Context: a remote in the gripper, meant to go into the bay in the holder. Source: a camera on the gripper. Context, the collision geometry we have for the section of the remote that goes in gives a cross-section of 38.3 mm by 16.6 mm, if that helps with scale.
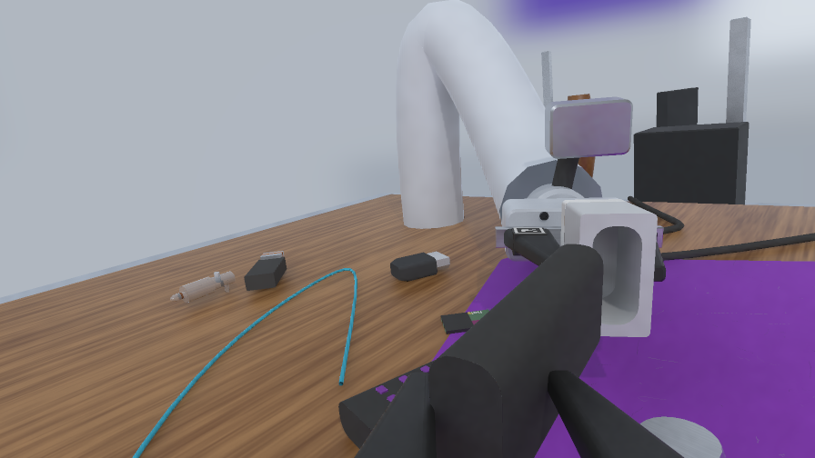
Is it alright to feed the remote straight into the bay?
Not yet. Swing the remote's rear end 26° to the right and 6° toward the top of the picture, pivoting on its tip. Move the remote 20 mm to the right. Then push it straight in.
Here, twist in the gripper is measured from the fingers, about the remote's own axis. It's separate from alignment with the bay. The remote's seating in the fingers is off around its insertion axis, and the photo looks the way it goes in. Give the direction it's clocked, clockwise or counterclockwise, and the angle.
counterclockwise, 2°
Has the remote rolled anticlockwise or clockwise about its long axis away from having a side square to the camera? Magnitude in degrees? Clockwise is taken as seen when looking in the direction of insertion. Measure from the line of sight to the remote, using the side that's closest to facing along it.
31° anticlockwise
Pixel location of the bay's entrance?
(615, 276)
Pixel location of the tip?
(576, 297)
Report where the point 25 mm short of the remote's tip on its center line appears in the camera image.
(553, 328)
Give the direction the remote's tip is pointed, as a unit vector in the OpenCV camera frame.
[0.56, -0.25, 0.79]
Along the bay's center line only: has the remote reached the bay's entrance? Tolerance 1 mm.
No
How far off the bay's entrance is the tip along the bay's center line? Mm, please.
28 mm
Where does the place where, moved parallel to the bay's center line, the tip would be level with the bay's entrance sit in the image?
(562, 275)
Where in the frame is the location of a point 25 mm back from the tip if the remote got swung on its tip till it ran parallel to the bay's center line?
(593, 325)
